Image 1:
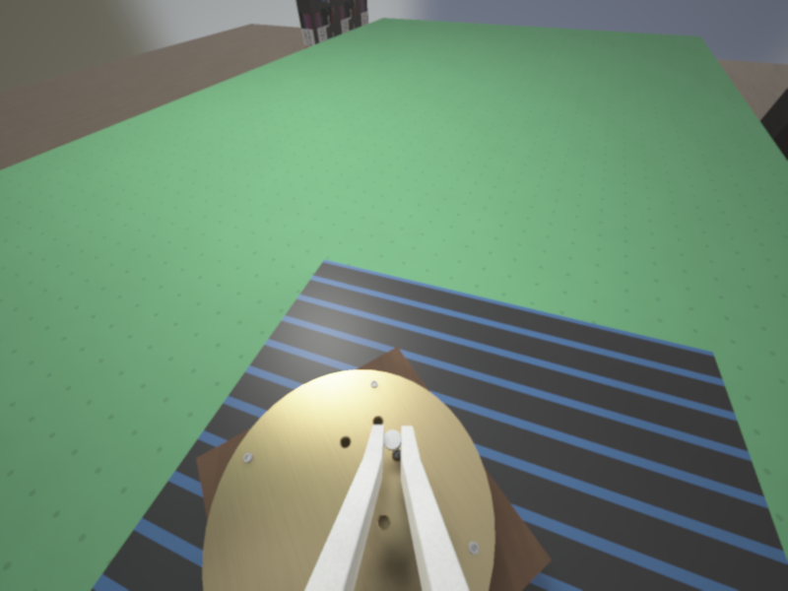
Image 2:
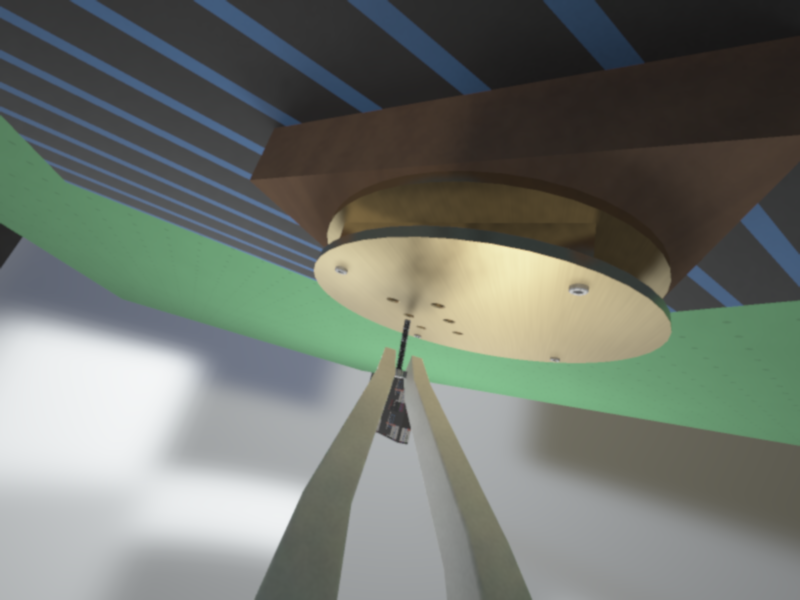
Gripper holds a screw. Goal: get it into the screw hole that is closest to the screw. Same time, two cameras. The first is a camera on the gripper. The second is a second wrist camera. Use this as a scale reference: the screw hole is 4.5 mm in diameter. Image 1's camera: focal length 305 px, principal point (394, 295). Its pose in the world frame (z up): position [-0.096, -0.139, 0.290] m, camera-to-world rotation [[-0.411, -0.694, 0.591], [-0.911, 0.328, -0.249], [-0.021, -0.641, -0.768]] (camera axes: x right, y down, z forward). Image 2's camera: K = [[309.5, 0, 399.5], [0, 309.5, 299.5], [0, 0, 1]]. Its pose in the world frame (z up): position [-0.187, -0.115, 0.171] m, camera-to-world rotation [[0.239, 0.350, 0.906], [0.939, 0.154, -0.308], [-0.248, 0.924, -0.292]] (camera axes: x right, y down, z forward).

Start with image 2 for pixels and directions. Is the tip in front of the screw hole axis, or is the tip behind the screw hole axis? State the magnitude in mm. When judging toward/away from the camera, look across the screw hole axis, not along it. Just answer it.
0 mm

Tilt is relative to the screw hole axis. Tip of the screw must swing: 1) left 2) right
2
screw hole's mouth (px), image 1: (397, 455)
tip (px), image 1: (397, 454)
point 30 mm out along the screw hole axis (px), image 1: (396, 436)
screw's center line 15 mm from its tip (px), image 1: (394, 445)
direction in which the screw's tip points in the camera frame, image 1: [0.09, 0.64, 0.76]
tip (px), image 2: (407, 319)
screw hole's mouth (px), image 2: (408, 315)
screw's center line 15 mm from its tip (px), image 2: (401, 355)
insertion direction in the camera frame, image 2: [0.25, -0.92, 0.29]
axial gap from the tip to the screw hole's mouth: 2 mm
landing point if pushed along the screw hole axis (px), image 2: (409, 315)
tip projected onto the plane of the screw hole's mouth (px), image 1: (397, 455)
